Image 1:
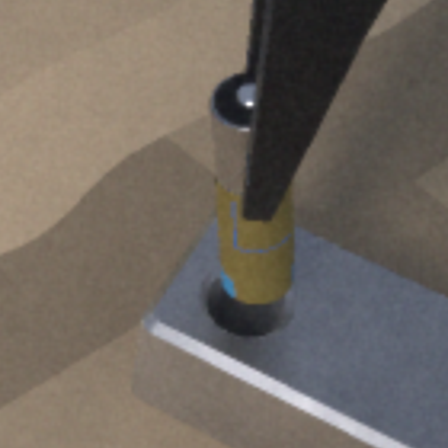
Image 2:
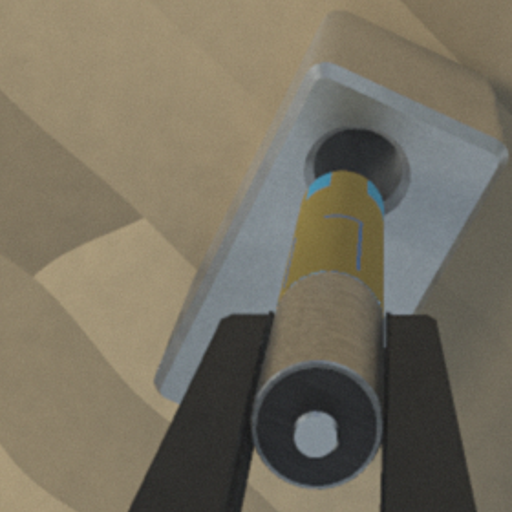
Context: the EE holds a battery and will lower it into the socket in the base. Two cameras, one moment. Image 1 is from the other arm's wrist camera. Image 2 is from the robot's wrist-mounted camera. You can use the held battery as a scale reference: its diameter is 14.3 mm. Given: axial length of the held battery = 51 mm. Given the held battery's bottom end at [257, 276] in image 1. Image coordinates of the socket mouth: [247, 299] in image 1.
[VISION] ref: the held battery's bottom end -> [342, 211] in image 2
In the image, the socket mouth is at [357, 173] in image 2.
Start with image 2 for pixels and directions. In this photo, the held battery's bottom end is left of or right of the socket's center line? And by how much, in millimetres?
left, 2 mm
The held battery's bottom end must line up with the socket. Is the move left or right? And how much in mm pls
right, 2 mm
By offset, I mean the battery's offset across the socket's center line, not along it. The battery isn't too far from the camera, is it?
Yes, it is.
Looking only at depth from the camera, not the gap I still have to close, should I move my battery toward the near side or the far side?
Toward the near side.
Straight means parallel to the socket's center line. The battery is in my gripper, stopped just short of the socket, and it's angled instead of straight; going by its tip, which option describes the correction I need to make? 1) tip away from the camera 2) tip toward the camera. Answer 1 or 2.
2
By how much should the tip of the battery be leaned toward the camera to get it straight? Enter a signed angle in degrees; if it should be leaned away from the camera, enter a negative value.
10.1°
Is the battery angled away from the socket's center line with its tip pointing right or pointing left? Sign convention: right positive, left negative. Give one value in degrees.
-0.9
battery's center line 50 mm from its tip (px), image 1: [250, 98]
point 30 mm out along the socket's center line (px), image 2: [342, 292]
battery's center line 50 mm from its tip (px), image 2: [316, 427]
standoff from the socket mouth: 10 mm
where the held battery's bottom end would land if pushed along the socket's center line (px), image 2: [347, 175]
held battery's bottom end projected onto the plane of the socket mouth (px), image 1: [249, 306]
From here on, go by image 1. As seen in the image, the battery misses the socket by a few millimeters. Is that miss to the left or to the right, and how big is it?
To the right, 1 mm
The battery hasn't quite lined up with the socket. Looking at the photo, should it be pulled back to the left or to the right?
It should be pulled back to the left.
